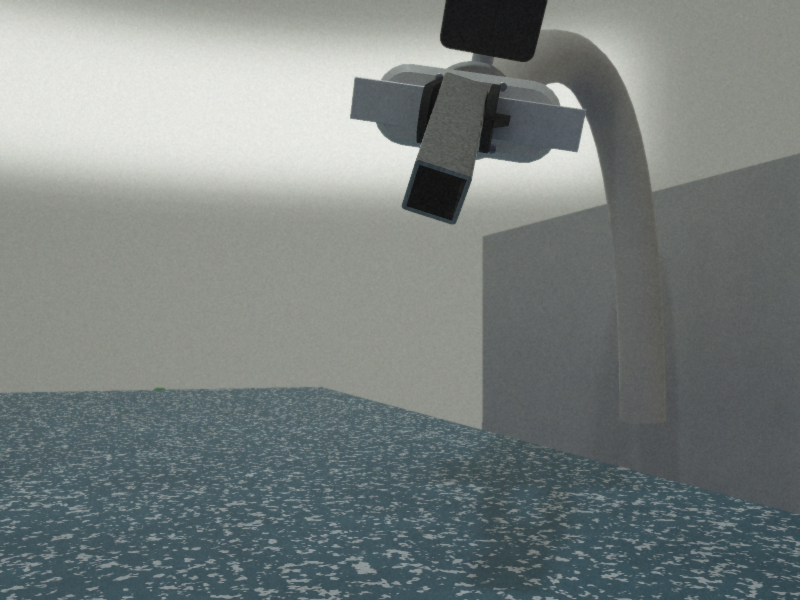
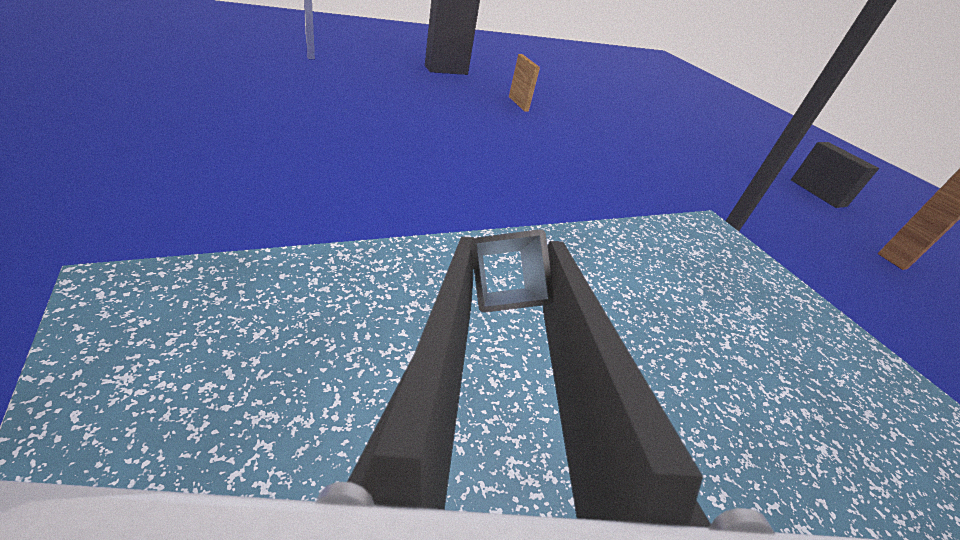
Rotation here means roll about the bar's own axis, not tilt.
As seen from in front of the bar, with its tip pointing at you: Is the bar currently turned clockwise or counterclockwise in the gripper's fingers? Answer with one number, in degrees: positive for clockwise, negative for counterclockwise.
+10.2

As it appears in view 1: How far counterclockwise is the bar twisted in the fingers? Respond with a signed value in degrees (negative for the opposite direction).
-10.2

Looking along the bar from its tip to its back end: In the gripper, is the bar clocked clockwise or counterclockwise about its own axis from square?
Clockwise

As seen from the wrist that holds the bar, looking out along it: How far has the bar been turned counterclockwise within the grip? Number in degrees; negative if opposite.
+10.2

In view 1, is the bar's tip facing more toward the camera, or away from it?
Toward
